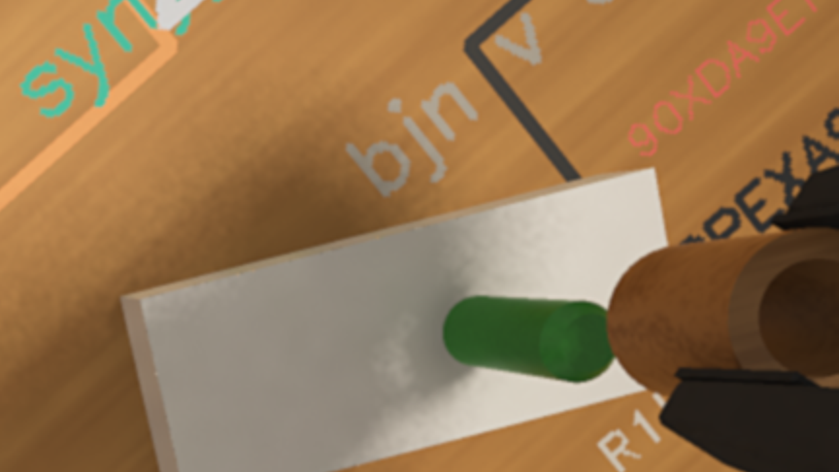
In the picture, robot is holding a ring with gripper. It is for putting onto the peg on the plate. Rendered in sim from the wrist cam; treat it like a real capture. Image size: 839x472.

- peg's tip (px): (589, 343)
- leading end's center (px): (681, 321)
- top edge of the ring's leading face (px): (688, 245)
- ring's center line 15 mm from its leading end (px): (787, 318)
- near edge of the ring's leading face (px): (605, 315)
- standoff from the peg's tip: 16.5 mm
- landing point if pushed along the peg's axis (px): (586, 315)
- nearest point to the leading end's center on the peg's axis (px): (684, 353)
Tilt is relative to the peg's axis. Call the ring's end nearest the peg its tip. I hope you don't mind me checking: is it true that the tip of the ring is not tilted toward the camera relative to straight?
Yes
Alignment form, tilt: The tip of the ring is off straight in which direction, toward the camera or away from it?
The tip is off straight by 3° away from the camera.
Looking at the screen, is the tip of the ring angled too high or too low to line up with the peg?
Too low
